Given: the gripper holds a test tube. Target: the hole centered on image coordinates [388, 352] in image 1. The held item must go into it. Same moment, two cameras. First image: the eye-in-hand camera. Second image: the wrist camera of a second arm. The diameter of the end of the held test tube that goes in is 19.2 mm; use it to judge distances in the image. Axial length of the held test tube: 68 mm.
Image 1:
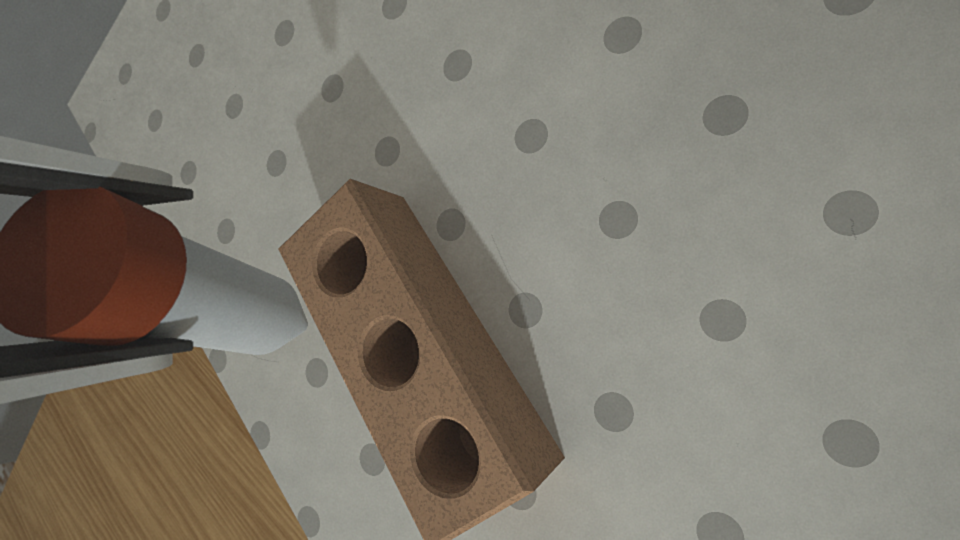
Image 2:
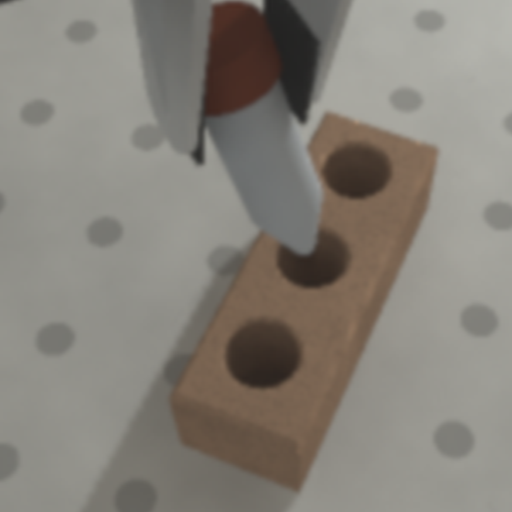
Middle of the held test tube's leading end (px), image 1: [299, 324]
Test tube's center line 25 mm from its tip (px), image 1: [242, 308]
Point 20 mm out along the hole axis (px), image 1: [344, 359]
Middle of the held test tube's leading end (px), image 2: [305, 247]
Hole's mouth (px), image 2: [311, 256]
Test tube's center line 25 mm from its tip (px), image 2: [275, 180]
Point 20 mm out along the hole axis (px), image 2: [312, 215]
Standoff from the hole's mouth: 25.3 mm
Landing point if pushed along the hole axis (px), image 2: [304, 298]
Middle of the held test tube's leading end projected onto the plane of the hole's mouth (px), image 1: [359, 321]
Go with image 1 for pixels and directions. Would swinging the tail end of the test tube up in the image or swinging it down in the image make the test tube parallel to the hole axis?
Down
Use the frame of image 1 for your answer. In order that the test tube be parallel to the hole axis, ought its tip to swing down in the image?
No
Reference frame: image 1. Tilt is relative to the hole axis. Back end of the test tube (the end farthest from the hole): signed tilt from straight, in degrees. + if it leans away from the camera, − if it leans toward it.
-16°
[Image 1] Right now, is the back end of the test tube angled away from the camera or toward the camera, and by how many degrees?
Toward the camera, 16 degrees
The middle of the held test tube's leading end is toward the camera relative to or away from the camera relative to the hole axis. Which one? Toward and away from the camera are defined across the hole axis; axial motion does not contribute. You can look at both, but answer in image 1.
Away
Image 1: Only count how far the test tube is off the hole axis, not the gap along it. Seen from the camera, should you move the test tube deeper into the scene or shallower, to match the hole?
Shallower
